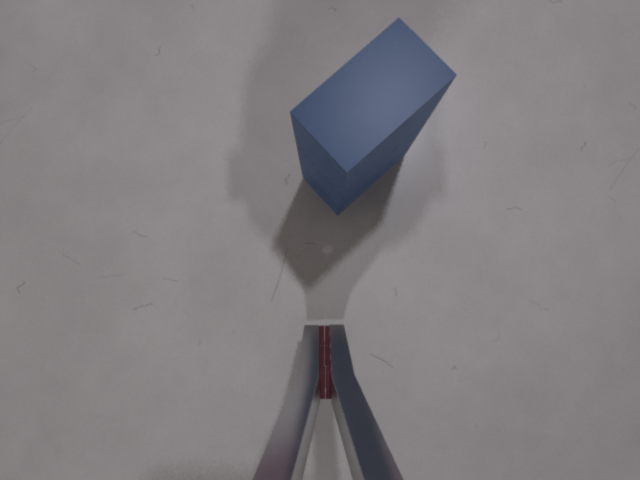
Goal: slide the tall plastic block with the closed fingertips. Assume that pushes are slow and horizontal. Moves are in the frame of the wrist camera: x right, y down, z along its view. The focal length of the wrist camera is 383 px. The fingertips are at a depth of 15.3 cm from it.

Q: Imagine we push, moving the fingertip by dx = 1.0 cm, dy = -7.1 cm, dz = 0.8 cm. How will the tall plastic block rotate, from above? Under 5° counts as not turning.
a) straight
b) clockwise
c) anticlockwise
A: b

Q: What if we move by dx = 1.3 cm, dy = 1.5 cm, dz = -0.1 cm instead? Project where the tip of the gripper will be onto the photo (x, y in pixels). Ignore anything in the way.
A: [356, 374]
